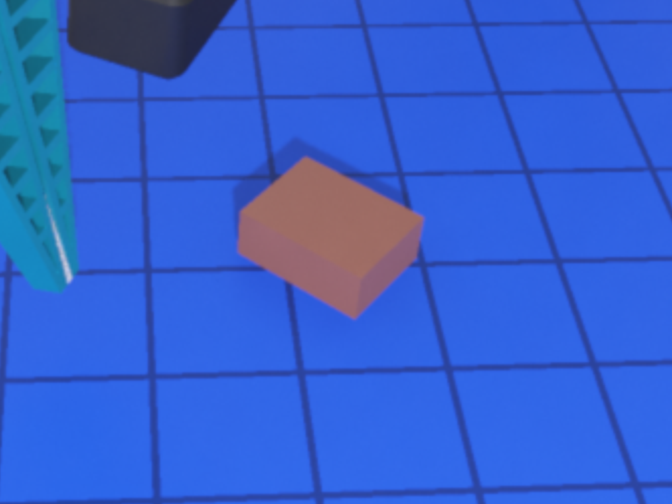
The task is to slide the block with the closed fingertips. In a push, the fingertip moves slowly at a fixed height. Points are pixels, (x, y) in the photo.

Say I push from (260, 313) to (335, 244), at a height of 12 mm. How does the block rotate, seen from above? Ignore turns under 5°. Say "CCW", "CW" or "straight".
CCW
